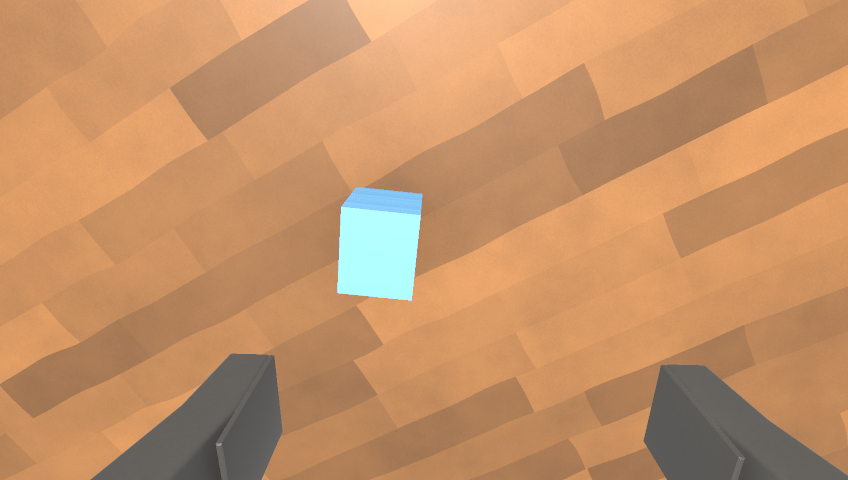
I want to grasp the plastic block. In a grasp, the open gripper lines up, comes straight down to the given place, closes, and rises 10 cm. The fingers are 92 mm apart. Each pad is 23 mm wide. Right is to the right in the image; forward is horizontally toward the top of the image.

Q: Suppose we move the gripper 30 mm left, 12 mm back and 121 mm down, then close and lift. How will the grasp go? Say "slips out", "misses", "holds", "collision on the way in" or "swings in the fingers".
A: holds

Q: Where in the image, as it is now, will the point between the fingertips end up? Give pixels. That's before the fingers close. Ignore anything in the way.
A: (389, 261)

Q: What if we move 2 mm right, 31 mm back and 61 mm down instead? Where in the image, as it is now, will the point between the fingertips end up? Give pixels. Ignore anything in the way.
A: (457, 360)

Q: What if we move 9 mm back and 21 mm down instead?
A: (458, 376)

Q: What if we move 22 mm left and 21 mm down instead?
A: (383, 351)

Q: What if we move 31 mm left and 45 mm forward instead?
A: (325, 224)

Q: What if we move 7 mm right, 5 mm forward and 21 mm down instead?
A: (483, 335)

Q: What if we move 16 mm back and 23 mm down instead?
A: (457, 391)

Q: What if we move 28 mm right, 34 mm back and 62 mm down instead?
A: (519, 366)

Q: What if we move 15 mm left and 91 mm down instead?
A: (415, 261)
